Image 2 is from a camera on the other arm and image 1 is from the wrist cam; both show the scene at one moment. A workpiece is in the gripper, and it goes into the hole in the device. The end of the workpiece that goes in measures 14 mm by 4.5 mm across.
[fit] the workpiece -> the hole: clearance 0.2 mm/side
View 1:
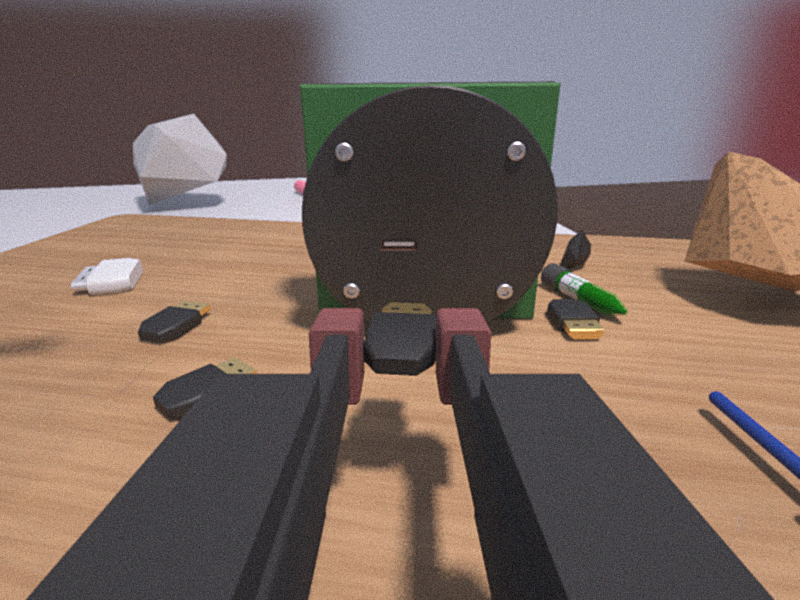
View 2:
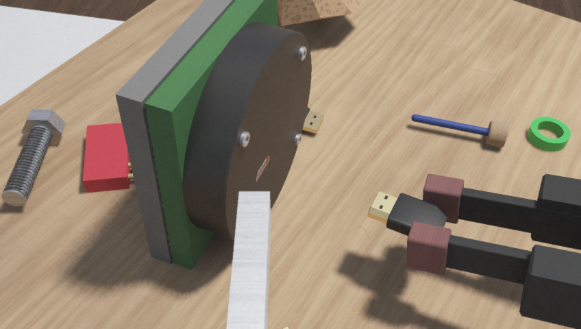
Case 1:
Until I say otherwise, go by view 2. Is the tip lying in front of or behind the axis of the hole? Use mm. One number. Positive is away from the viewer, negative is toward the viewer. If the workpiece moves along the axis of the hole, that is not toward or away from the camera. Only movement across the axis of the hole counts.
5.4
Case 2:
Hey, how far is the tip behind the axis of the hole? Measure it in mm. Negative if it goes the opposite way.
5.4
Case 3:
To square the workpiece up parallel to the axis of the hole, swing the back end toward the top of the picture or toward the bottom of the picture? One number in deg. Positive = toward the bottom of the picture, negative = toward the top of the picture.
-3
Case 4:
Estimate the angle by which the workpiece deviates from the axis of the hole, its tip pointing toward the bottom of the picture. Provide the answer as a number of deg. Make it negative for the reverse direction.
-3
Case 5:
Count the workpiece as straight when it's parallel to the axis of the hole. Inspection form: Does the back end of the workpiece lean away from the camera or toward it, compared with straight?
The back end leans 2° toward the camera.
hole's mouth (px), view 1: (399, 244)
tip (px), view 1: (407, 309)
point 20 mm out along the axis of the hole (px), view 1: (397, 261)
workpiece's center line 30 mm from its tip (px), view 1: (396, 364)
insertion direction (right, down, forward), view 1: [0.03, -0.40, 0.91]
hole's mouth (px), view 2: (263, 167)
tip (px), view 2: (373, 202)
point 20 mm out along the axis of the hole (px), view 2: (304, 180)
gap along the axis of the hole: 50.8 mm
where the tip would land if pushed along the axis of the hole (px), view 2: (266, 167)
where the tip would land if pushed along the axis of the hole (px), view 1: (408, 254)
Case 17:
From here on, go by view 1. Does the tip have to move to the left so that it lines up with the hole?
yes
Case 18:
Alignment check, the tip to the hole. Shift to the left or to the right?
left
